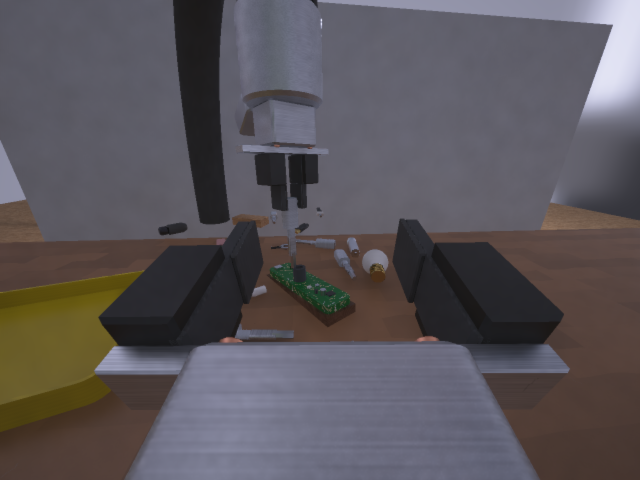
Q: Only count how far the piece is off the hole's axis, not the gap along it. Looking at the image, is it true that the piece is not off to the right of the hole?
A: Yes
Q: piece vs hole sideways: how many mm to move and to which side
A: 5.8 mm, right
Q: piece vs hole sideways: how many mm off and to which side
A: 5.8 mm, left
